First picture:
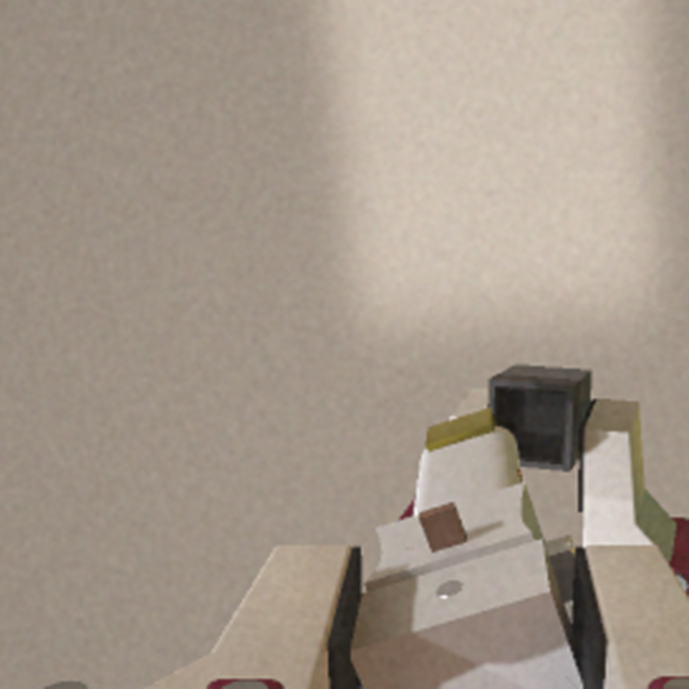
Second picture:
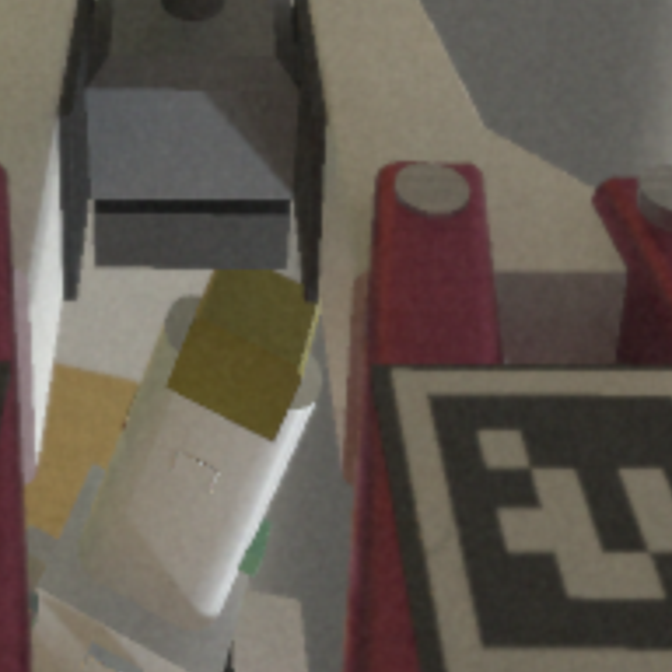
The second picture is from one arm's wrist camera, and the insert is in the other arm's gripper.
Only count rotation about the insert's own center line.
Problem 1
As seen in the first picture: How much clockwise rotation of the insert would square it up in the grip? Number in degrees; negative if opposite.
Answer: 19

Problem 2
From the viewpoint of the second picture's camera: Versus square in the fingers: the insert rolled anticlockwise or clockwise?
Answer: Clockwise

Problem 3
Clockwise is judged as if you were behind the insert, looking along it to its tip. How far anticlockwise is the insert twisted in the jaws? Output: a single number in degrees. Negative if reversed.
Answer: 19

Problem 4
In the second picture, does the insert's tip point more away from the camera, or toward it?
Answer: Toward
